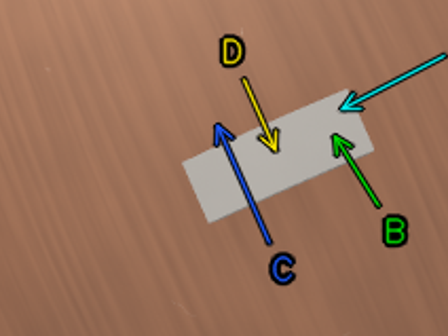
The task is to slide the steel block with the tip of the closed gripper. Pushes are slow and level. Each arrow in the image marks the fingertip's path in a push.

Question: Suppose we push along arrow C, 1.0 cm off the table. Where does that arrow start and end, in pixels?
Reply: From (269, 242) to (217, 125)

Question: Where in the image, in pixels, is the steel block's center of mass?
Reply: (278, 156)

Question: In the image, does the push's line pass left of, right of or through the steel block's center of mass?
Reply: Left of it

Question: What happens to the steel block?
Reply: It slides, and turns clockwise by about 55° (seen from above).
